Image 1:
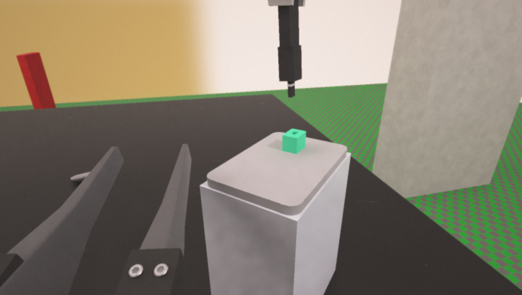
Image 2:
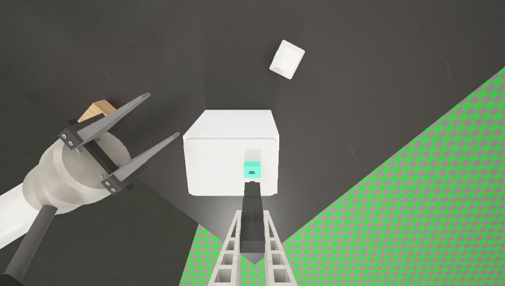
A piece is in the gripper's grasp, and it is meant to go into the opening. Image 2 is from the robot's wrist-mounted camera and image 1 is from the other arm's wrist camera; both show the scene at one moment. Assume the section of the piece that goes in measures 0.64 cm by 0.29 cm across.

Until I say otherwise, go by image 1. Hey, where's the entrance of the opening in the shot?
(294,132)

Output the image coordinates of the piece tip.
(291,96)

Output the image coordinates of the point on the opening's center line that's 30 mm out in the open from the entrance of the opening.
(296,91)

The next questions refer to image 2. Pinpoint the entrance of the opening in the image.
(251,172)

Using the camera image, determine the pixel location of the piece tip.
(252,182)

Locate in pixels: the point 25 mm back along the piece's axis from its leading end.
(252,196)

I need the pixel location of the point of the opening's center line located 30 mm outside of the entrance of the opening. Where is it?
(251,188)

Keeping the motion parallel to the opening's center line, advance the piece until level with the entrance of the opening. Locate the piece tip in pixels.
(252,168)

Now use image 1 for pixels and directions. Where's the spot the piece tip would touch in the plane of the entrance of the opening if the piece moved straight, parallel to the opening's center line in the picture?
(289,131)

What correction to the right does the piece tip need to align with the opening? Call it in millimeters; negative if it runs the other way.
3

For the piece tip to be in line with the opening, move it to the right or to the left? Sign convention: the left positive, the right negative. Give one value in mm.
-3

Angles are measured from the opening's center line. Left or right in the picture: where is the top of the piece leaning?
Left

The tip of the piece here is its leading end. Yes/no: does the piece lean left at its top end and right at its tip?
yes

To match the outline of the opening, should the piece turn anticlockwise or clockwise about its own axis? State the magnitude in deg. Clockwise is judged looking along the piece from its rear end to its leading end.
Unclear from this view: somewhere between 8° clockwise and 28° anticlockwise. A closer look or another angle would help.

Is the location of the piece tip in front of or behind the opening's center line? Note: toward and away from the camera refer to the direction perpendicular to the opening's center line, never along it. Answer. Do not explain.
Behind

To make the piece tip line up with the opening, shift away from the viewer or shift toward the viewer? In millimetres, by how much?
2 mm toward

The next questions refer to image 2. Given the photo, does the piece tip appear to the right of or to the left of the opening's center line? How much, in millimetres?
0 mm
